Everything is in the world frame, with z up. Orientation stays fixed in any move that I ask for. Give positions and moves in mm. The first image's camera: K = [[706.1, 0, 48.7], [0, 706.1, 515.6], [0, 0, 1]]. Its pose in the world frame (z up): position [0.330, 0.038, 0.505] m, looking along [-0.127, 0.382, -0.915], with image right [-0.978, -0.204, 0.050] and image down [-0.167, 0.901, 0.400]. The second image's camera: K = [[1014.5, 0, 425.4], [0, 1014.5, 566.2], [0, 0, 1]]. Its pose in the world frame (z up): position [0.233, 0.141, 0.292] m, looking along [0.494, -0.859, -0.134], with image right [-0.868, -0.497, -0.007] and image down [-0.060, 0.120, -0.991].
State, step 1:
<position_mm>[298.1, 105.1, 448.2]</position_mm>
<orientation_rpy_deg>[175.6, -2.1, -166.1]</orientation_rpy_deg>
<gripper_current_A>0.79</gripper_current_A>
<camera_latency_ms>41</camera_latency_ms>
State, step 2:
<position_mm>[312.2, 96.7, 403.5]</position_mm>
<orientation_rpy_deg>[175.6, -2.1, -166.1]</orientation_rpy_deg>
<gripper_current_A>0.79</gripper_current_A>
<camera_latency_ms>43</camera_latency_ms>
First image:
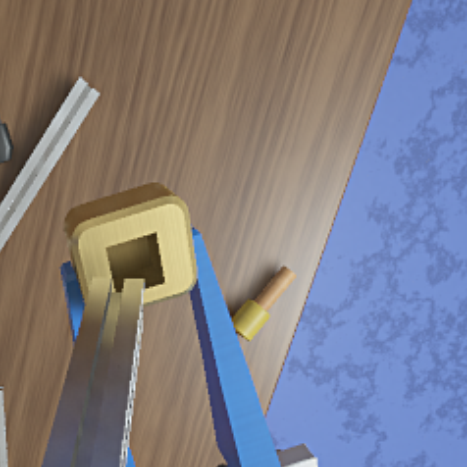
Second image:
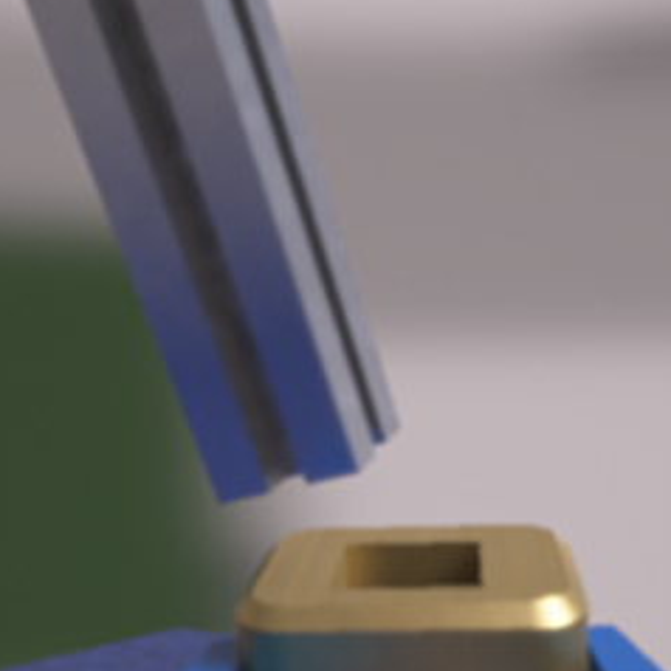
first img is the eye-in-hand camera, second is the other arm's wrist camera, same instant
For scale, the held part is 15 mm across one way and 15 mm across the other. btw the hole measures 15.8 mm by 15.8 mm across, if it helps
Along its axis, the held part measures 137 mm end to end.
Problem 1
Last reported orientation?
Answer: [175.6, -2.1, -166.1]

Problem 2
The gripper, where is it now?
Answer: [312.2, 96.7, 403.5]

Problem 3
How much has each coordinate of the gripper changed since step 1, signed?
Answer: [14.1, -8.4, -44.7]

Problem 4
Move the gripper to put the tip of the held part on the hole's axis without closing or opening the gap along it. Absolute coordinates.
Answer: [306.6, 88.1, 404.6]

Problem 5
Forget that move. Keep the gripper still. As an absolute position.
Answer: [312.2, 96.7, 403.5]
